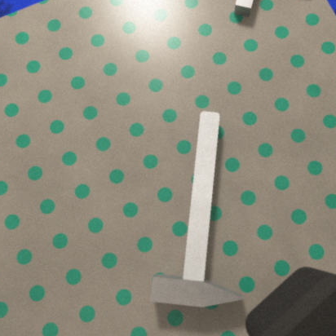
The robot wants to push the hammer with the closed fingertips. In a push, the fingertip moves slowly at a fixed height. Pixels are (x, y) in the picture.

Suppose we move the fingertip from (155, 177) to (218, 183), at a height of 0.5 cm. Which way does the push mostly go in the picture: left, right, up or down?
right

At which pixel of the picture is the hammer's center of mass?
(190, 279)

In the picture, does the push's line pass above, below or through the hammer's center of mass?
Above it

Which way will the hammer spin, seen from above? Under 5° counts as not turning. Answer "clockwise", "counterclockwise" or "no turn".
clockwise
